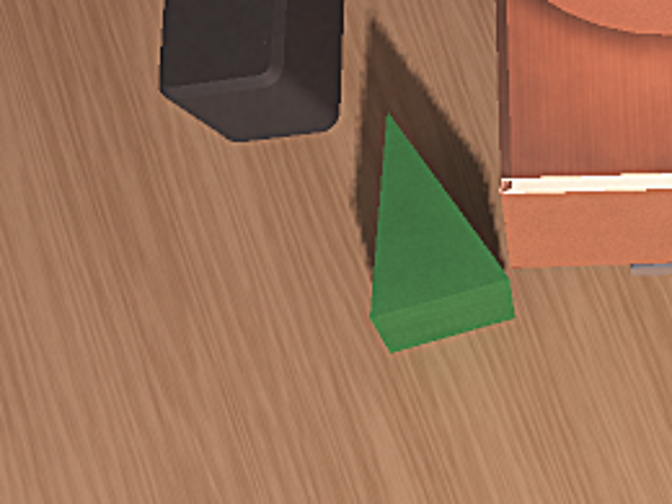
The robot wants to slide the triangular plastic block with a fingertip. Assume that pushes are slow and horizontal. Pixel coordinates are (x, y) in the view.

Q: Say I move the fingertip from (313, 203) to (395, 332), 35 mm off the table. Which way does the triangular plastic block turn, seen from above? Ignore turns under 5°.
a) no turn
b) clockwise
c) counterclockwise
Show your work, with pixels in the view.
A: In the view, it goes mostly down.
The center of mass is at (429, 258). Projected to the push's height, it's at (424, 242).
The push's line passes left of the center of mass.
Pushing down, left of the center of mass, turns it counterclockwise.
Answer: c
